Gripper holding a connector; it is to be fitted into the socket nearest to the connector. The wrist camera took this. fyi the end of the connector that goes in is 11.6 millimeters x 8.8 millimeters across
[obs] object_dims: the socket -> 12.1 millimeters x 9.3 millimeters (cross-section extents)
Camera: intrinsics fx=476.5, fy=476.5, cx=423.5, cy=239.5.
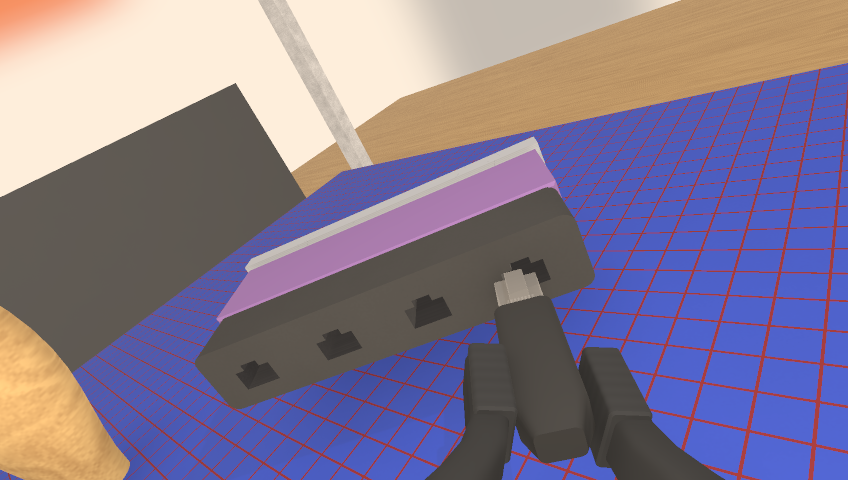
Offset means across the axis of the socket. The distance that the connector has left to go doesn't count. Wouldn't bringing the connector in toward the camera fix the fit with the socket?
Yes

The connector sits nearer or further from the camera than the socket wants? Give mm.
Further, 2.0 mm.

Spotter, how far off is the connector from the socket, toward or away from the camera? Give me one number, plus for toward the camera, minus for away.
-2.0 mm

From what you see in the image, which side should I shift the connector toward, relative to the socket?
The right

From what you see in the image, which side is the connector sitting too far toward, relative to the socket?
The left

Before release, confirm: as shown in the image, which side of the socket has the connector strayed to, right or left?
Left

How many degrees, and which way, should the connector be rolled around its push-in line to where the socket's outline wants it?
6.6° counterclockwise.

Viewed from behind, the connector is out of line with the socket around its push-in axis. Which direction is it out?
Clockwise
